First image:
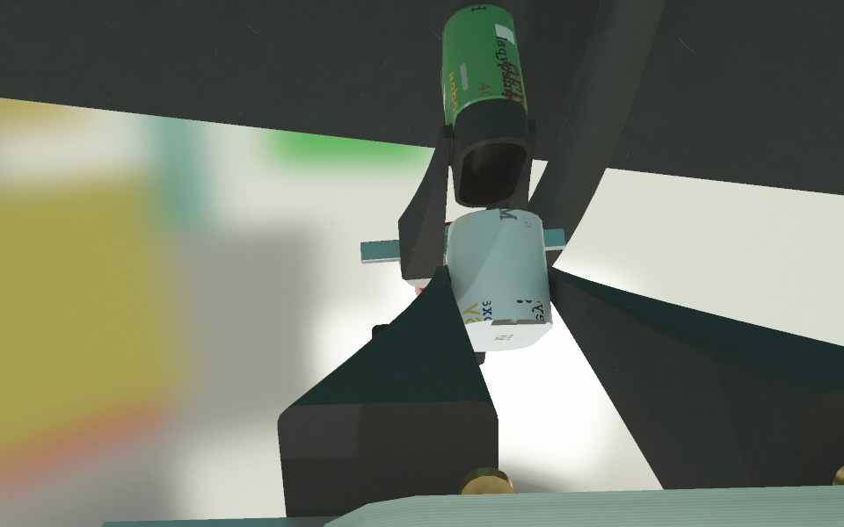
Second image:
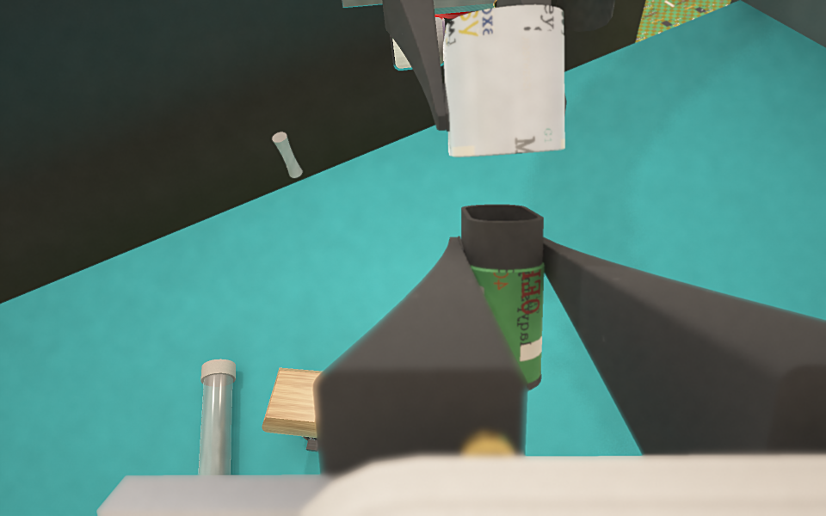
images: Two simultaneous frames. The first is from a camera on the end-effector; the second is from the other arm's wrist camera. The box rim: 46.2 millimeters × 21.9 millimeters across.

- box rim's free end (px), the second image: (498,212)
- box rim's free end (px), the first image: (490,177)
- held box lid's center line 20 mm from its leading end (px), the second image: (498,79)
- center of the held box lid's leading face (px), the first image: (489,241)

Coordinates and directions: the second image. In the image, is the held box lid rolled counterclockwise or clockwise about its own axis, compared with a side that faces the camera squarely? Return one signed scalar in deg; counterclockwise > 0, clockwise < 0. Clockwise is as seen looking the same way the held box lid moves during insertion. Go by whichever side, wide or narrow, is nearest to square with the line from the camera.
8.1
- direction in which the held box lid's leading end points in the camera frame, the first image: [-0.02, -0.95, 0.32]
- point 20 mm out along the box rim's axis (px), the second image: (499,147)
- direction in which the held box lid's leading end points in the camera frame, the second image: [0.07, 0.98, 0.21]
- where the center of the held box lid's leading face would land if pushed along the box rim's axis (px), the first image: (483,192)

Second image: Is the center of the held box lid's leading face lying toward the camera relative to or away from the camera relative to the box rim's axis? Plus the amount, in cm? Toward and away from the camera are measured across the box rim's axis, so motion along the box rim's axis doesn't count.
1.1 cm toward

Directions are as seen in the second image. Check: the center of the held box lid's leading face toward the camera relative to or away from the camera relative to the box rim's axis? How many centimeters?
1.1 cm toward

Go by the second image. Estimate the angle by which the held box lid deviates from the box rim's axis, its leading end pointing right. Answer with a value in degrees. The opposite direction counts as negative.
2.7

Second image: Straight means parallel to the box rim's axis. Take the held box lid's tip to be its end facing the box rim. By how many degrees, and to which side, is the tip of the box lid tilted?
2.7° to the right

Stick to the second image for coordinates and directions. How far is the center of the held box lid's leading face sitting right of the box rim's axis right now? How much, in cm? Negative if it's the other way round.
0.0
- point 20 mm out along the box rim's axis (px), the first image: (497,234)
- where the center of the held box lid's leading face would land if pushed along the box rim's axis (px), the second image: (499,216)
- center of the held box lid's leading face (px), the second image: (500,152)

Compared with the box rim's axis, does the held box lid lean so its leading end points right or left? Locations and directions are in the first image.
right
